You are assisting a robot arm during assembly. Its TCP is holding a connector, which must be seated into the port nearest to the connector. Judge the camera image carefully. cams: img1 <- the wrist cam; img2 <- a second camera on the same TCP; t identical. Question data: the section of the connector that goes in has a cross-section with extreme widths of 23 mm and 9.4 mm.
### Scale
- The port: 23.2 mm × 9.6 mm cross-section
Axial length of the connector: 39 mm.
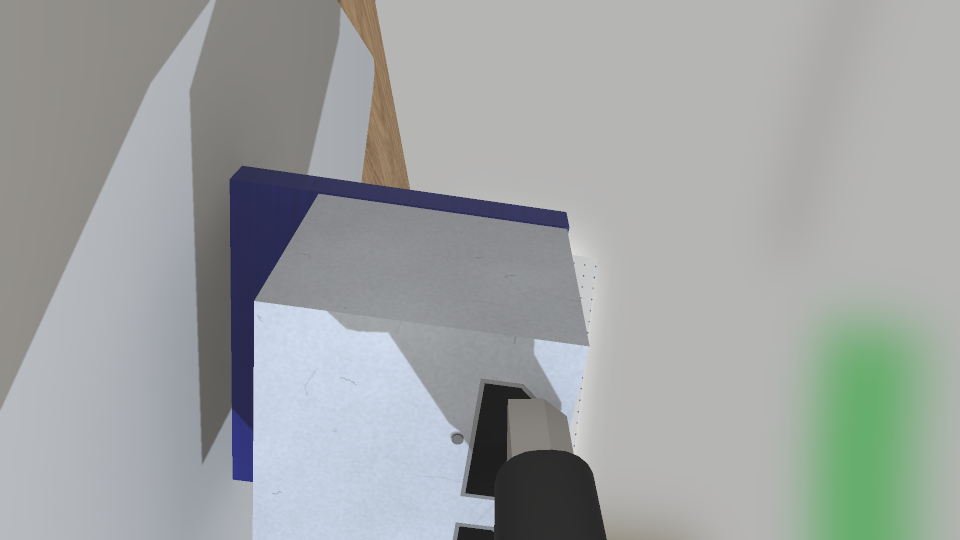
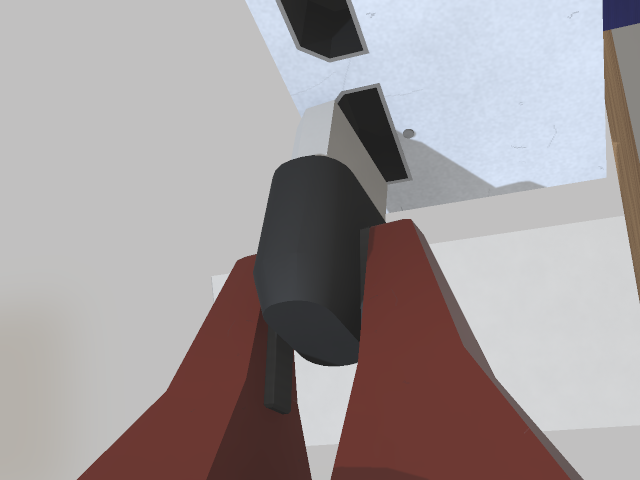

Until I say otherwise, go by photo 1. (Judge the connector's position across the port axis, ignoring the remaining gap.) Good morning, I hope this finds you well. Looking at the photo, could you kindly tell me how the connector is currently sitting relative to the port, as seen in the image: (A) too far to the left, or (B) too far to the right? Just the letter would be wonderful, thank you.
B
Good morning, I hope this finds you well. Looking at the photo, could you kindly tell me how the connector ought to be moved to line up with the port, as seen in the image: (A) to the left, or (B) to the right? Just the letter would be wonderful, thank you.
A
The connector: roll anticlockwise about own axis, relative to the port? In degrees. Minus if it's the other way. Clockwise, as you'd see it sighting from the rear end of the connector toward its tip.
8
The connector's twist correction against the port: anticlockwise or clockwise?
The twist correction is clockwise.
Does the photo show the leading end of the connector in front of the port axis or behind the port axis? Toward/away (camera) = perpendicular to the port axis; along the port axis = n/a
behind
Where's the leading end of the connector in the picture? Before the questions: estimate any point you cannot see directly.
[535, 454]
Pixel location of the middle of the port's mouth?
[503, 444]
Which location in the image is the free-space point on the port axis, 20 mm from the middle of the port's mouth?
[503, 537]
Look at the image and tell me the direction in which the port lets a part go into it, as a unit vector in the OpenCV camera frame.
[0.03, -0.45, 0.89]
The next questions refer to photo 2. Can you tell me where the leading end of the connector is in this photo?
[340, 150]
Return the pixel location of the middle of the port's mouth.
[368, 140]
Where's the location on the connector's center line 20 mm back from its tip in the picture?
[329, 235]
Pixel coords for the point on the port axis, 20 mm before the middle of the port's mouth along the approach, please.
[364, 224]
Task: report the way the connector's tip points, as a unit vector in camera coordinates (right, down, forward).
[0.10, -0.79, 0.60]
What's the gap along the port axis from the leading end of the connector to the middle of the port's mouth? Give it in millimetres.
1 mm
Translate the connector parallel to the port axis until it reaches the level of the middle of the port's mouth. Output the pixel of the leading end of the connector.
[340, 145]
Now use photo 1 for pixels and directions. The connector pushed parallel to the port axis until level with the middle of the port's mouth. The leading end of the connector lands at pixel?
[535, 449]
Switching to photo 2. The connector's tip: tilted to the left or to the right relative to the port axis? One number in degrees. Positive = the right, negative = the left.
2
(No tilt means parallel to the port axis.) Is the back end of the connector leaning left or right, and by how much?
Left, 2°
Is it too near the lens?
No
